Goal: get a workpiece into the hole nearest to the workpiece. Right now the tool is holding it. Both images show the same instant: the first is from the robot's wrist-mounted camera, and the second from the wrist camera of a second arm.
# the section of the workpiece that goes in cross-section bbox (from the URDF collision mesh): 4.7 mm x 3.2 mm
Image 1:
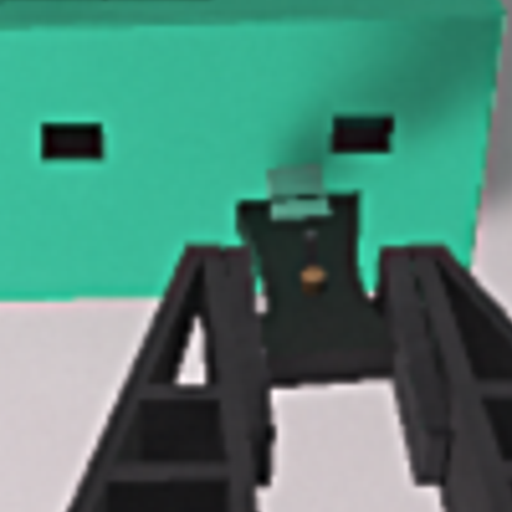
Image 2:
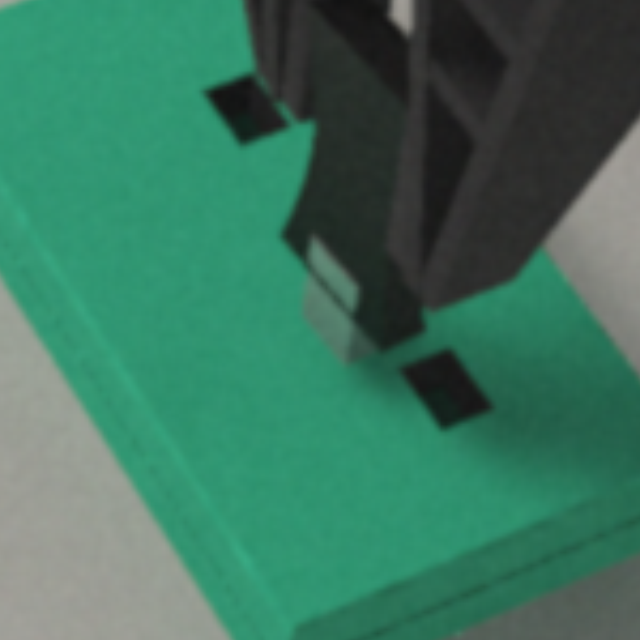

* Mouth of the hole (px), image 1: (362, 134)
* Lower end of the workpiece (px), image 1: (293, 180)
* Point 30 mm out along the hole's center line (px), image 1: (425, 355)
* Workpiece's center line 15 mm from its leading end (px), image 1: (311, 285)
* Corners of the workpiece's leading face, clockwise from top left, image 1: (265, 167), (319, 162), (320, 193), (267, 198)
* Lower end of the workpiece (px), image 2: (344, 331)
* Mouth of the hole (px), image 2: (446, 388)
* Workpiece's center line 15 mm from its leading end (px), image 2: (368, 172)
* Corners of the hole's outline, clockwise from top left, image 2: (396, 368), (450, 346), (495, 409), (441, 431)
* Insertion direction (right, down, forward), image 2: [-0.03, 0.57, 0.82]
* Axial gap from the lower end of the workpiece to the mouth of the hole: 1.0 mm
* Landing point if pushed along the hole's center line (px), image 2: (342, 341)
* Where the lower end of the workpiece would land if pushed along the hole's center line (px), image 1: (291, 174)

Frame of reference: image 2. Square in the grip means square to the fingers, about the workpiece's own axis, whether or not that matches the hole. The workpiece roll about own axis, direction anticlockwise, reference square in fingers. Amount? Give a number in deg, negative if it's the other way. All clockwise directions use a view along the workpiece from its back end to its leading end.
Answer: +5.9

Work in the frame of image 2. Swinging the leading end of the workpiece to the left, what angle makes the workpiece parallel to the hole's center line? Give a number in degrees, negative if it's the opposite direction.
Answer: +0.9

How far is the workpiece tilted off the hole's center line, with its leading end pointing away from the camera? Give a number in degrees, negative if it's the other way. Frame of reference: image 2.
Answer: -1.1

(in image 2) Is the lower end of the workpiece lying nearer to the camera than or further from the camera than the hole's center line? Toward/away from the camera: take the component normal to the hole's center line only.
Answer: Further

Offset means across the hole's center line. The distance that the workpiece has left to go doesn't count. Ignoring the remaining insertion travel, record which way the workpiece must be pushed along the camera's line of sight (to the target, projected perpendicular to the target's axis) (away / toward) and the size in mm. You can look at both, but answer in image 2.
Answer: Toward, 2.0 mm

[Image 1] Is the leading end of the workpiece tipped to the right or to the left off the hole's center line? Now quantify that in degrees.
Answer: 1.4° right
